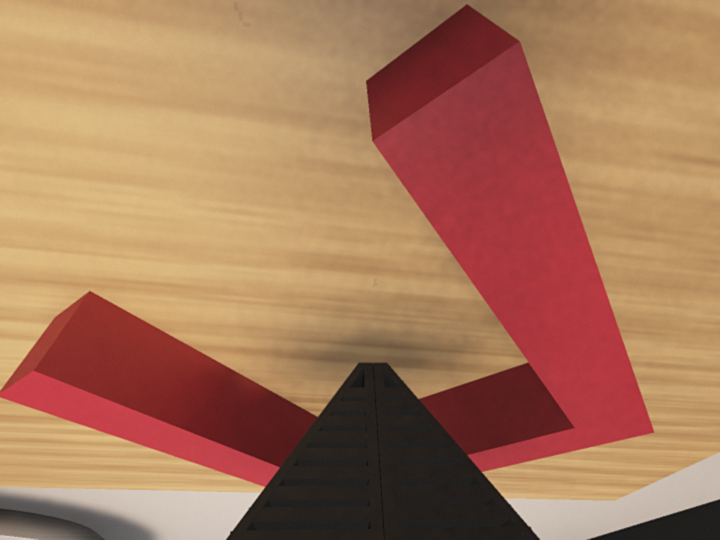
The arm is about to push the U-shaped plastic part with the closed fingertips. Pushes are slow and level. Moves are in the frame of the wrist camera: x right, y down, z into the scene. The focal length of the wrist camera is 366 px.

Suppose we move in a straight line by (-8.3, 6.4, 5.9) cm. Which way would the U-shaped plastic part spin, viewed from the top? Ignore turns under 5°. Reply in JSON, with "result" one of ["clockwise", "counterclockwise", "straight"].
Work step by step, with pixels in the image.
The push goes from (371, 375) to (192, 474).
In the image, it goes mostly left.
The center of mass is at (388, 395). Projected to the push's height, it's at (388, 401).
The push's line passes above the center of mass.
Pushing left, above the center of mass, turns it counterclockwise.
Answer: {"result": "counterclockwise"}

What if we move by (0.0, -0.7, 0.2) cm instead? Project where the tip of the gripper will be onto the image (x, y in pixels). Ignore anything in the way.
(371, 352)

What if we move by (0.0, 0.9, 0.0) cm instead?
(371, 405)

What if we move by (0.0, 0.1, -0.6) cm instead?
(371, 385)

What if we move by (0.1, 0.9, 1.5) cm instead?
(373, 388)
